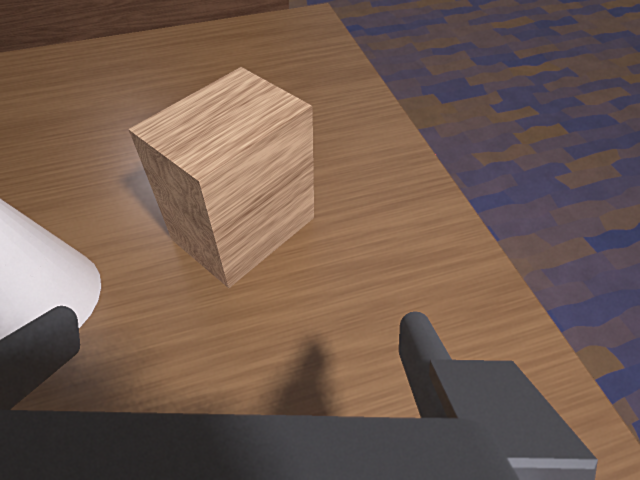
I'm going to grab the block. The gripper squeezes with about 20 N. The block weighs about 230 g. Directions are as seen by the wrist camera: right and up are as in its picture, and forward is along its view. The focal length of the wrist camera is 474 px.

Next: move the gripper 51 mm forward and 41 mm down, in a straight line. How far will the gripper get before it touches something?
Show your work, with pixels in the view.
Path of the gripper's tip: [239, 333] to [259, 403]
Height above the table: 99 mm to 34 mm
Nothing is in the way.
Answer: All the way

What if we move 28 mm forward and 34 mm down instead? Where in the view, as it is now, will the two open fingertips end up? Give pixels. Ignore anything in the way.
[116, 402] and [386, 407]
